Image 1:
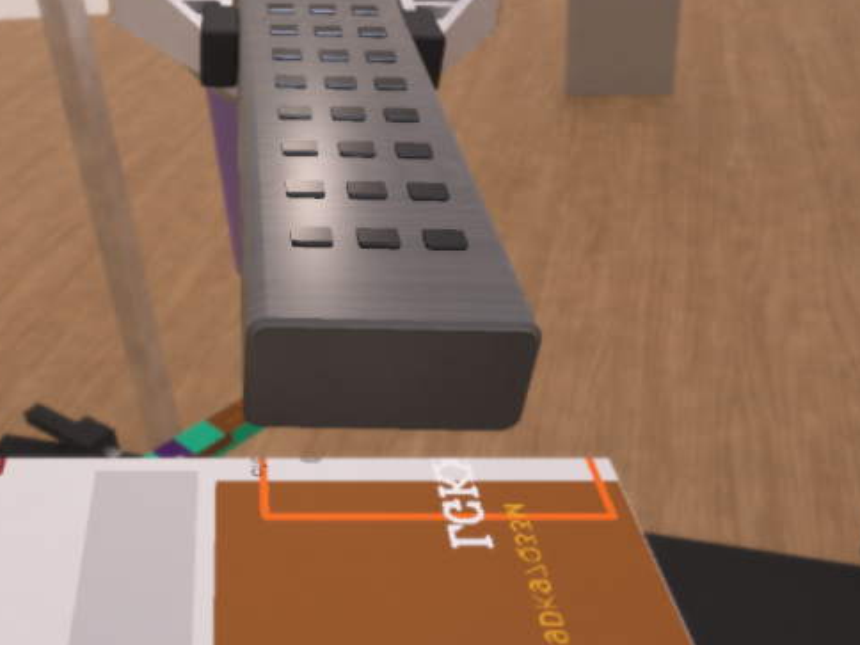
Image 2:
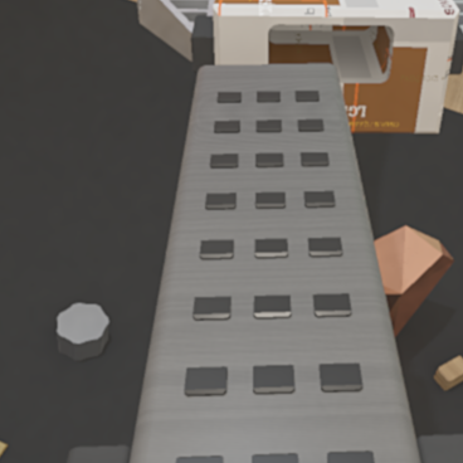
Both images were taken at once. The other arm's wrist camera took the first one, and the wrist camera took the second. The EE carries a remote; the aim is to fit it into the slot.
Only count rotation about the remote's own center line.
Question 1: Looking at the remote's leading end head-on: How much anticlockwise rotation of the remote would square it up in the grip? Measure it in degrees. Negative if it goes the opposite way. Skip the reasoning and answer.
0
